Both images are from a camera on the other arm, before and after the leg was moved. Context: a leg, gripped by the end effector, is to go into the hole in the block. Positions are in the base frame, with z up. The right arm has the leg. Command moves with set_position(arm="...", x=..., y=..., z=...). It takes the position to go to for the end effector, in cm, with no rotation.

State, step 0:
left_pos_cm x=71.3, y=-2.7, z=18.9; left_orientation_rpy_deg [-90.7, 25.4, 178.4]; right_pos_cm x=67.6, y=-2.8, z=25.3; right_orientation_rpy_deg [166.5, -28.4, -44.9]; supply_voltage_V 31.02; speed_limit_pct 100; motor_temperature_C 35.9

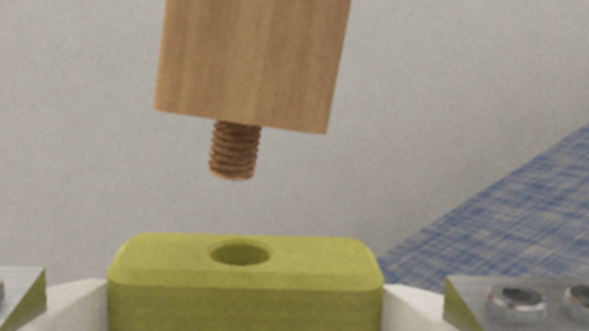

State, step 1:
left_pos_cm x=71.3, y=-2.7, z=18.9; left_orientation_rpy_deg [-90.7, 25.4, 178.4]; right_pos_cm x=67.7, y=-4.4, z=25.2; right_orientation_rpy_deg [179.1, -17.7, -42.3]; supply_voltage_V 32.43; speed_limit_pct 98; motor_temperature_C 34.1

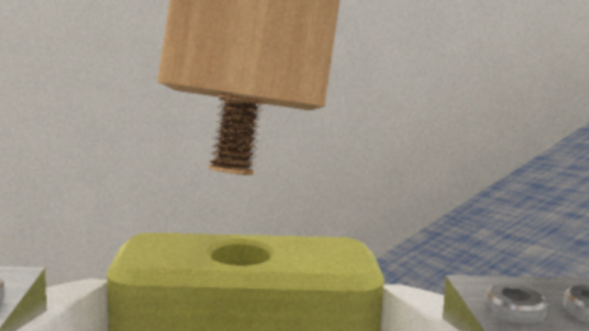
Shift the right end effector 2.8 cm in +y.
set_position(arm="right", x=67.7, y=-1.6, z=25.2)

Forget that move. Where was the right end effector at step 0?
x=67.6, y=-2.8, z=25.3
